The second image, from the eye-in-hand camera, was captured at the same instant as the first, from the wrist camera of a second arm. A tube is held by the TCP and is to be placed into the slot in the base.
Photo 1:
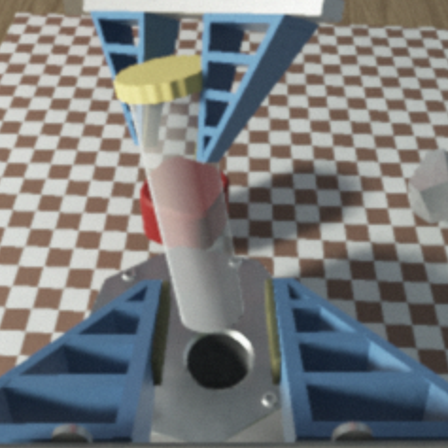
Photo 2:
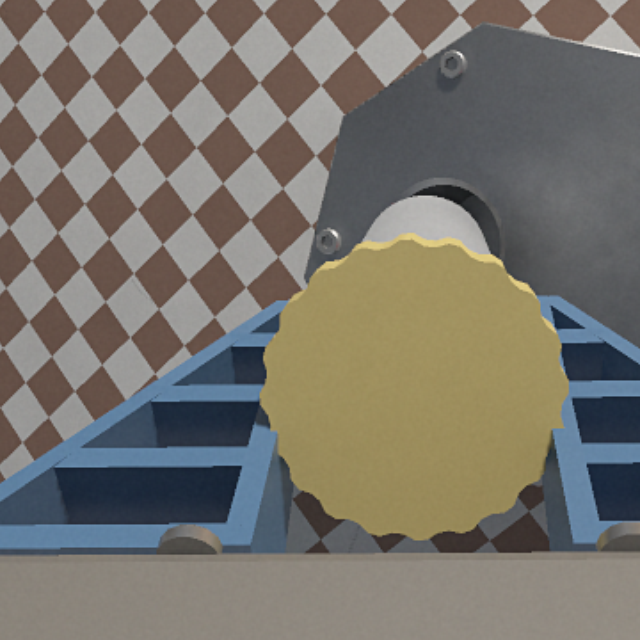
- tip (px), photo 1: (213, 314)
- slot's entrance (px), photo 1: (218, 358)
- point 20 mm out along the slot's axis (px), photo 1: (219, 332)
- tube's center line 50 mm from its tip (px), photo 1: (189, 202)
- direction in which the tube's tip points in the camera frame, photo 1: [0.17, 0.84, 0.51]
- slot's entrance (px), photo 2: (441, 244)
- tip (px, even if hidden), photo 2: (425, 256)
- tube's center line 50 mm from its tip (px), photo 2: (421, 304)
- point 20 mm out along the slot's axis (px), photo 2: (409, 246)
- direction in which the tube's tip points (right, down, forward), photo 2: [0.03, -0.13, 0.99]
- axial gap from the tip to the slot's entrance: 25 mm
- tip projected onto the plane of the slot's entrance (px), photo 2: (463, 252)
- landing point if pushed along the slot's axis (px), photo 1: (212, 348)
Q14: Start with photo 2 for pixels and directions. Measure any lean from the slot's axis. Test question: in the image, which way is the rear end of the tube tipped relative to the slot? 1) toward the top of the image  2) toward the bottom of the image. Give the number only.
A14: 2
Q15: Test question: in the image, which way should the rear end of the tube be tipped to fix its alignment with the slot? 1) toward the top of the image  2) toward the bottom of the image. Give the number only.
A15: 1
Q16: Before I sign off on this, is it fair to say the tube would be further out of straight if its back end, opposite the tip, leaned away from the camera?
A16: No
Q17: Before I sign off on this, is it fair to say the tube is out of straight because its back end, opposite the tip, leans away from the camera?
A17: No
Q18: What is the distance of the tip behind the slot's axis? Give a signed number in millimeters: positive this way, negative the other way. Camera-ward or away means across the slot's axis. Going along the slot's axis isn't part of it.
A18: -5
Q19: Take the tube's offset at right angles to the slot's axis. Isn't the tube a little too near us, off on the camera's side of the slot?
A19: Yes
